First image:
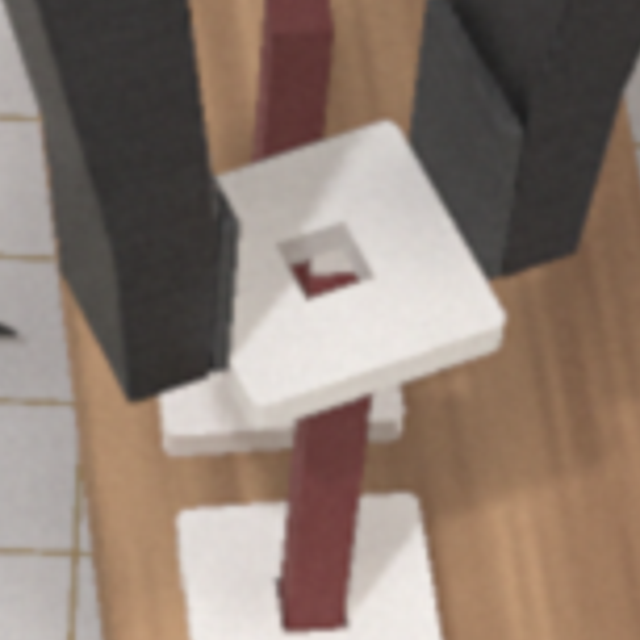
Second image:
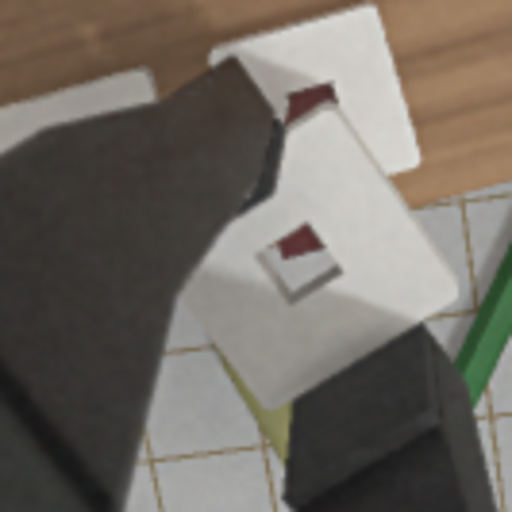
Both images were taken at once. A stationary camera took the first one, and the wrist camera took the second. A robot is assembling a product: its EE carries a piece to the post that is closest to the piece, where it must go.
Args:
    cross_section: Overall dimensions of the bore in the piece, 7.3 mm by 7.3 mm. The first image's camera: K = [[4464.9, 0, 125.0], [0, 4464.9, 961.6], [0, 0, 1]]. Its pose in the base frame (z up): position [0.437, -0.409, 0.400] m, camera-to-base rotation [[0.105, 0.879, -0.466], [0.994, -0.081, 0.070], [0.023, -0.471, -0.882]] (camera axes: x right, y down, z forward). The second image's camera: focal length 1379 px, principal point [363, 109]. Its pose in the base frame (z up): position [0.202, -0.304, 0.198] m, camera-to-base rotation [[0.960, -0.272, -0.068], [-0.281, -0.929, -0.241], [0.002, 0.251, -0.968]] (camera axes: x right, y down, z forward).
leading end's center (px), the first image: [322, 287]
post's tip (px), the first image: [345, 298]
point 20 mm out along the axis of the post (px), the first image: [360, 168]
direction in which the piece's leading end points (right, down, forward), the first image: [-0.02, 0.47, 0.88]
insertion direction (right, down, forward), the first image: [-0.02, 0.47, 0.88]
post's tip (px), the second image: [300, 228]
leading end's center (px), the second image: [300, 251]
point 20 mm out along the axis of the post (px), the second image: [292, 295]
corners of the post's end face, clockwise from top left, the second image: [266, 211], [319, 196], [335, 246], [282, 260]
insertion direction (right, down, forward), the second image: [0.00, -0.25, 0.97]
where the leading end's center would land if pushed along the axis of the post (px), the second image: [301, 247]
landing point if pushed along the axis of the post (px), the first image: [322, 294]
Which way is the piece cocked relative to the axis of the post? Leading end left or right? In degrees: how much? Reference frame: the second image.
0°
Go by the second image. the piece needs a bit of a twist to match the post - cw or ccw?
cw
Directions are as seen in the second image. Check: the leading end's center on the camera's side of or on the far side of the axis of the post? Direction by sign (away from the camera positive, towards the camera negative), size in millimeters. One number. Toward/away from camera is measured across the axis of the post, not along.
+2.3
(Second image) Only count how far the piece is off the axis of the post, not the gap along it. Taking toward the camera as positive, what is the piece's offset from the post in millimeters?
-2.3 mm
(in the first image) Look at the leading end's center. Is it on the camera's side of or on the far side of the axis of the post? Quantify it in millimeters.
0.2 mm to the far side
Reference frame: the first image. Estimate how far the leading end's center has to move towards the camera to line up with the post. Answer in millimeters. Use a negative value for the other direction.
+0.2
